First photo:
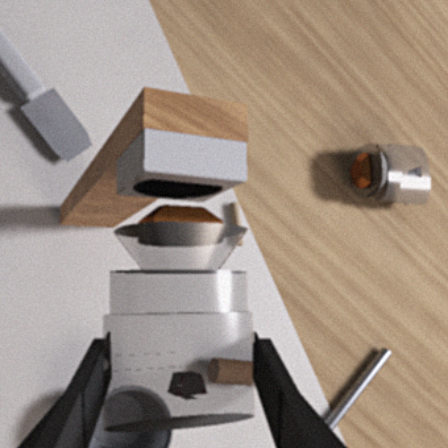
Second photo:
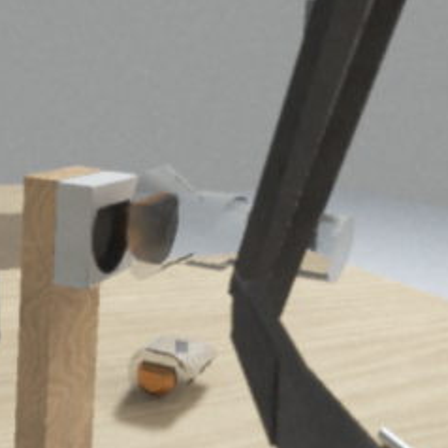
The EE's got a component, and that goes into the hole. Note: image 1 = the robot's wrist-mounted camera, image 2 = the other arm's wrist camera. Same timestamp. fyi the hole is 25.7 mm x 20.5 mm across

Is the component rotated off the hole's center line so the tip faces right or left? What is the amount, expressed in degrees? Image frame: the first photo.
0.8° left

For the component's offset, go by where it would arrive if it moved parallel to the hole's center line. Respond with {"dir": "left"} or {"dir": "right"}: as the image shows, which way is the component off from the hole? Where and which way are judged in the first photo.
{"dir": "right"}

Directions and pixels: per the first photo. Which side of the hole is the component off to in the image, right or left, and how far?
Right, 1 mm

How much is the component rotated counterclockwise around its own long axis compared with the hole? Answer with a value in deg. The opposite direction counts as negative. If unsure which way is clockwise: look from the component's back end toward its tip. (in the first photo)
1.7

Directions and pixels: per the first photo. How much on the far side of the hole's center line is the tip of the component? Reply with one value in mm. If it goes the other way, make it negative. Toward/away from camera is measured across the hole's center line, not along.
-5

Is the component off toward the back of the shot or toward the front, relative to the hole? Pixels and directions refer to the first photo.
Toward the front
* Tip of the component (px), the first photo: [180, 208]
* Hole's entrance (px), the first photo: [177, 188]
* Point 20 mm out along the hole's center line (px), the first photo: [177, 255]
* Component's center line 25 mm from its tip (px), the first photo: [181, 295]
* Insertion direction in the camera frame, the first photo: [0.00, -0.99, 0.10]
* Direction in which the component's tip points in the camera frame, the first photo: [-0.01, -0.99, 0.10]
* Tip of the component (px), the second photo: [133, 218]
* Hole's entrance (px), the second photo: [113, 229]
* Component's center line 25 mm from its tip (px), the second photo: [214, 230]
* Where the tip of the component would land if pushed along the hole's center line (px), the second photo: [112, 215]
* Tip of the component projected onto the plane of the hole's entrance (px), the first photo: [180, 185]

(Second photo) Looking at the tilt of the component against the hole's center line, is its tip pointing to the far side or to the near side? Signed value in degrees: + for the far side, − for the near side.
-0.8
